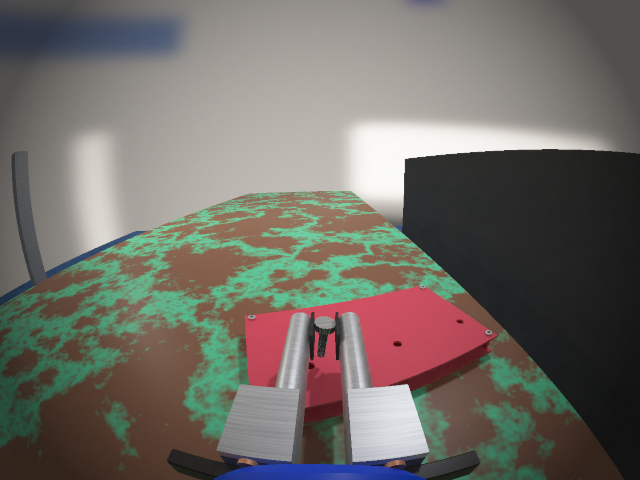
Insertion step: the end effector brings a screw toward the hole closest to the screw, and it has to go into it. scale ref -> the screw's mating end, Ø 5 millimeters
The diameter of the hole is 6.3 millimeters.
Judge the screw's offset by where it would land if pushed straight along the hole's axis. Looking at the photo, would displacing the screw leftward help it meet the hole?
Yes
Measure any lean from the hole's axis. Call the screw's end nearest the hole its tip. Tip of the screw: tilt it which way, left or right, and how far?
7° to the right
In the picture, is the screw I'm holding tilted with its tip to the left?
Yes
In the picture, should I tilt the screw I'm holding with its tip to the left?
No
